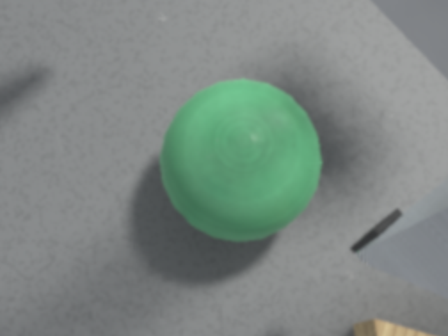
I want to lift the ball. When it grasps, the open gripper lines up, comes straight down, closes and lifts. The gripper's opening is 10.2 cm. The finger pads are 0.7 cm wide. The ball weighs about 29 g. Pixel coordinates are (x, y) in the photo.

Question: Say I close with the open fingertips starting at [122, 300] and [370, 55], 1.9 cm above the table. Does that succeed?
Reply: Yes
